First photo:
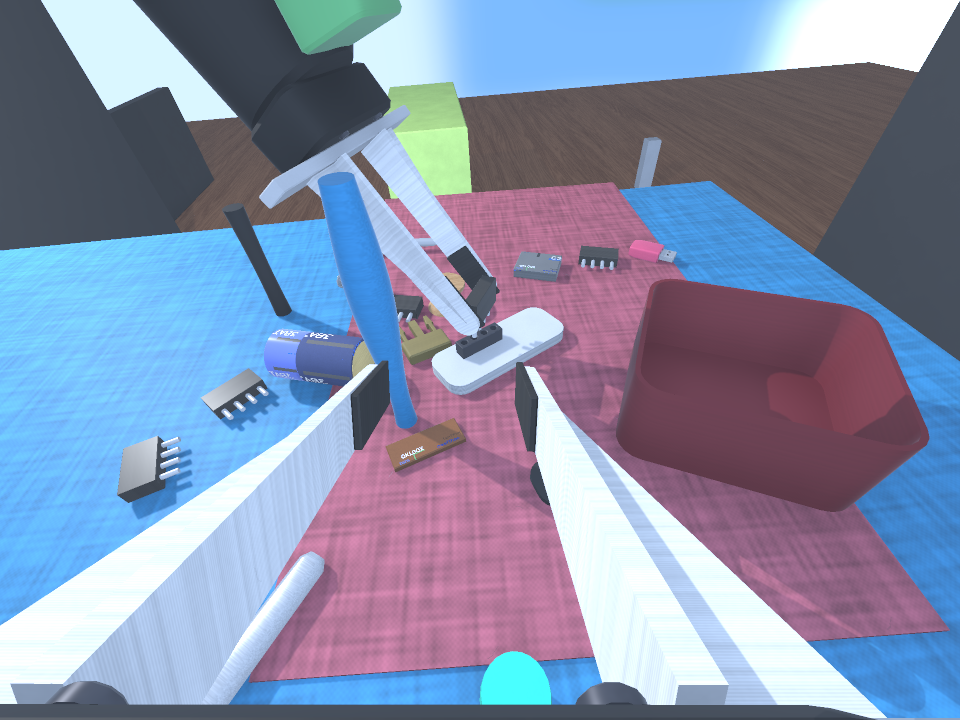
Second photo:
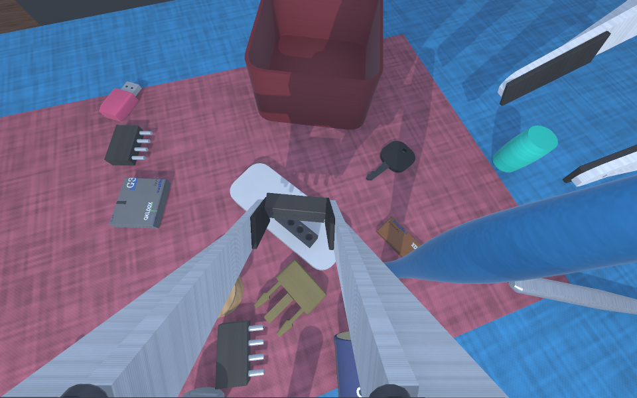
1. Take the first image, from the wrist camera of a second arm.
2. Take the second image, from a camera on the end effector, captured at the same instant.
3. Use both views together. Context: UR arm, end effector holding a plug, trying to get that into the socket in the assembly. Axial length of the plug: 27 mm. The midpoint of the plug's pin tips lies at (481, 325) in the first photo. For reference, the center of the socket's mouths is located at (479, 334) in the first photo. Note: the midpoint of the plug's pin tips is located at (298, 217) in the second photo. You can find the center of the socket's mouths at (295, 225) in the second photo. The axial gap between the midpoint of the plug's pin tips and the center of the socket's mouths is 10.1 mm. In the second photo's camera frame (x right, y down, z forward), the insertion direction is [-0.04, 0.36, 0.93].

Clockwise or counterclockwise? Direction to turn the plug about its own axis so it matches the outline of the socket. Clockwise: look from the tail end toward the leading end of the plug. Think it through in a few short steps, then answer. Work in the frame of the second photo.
Across its leading end, its midline runs from (277, 215) to (318, 219)
Matched to the socket, that would run from (282, 205) to (314, 230)
So it's rolled about 34° counterclockwise
Answer: Clockwise
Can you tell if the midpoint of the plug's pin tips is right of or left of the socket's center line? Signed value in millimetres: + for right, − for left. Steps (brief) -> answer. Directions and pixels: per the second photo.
Leading end at (298, 217), socket at (295, 225)
Gap along the axis ≈ 10.1 mm
Pushed straight in, it lands at (298, 221)
Its miss has a component of 3.3 px right
Scale that way ≈ 1.47 px/mm
Offset = 3.3 / 1.47 = 2.2 mm
Answer: +2.2
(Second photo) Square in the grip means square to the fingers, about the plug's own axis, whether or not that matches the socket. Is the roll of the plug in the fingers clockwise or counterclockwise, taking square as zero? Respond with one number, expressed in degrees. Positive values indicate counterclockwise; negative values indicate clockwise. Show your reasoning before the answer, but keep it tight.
Across its leading end, its midline runs from (277, 215) to (318, 219)
Square in the fingers, that would run from (277, 217) to (318, 218)
So it's rolled about 5° clockwise
Answer: -5
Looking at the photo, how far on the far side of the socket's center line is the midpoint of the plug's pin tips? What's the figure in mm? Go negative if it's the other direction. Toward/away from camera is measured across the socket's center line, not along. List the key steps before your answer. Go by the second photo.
The second photo: leading end at (298, 217), socket at (295, 225)
The first photo: leading end at (481, 325), socket at (479, 334)
Let g be the gap along the axis, d the offset away from the second photo's camera, and s the offset to the right in the second photo
s ≈ 2.2 mm
In the second photo it looks 4.7 mm out along the axis: 0.25 g + 0.97 d - 0.03 s = 4.7
In the first photo it looks 6.0 mm out along the axis: 0.76 g - 0.12 d - 0.64 s = 6.0
Solving: g = 10.1 mm, d = 2.3 mm
Answer: +2.3
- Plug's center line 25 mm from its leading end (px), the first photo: (479, 292)
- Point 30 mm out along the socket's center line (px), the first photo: (476, 297)
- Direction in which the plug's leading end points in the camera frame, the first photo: [0.03, 0.72, 0.69]
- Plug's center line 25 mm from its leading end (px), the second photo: (296, 204)
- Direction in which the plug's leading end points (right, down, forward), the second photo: [-0.02, 0.37, 0.93]
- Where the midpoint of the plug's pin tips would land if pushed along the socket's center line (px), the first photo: (481, 336)
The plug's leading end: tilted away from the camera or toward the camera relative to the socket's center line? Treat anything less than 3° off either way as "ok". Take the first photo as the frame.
ok
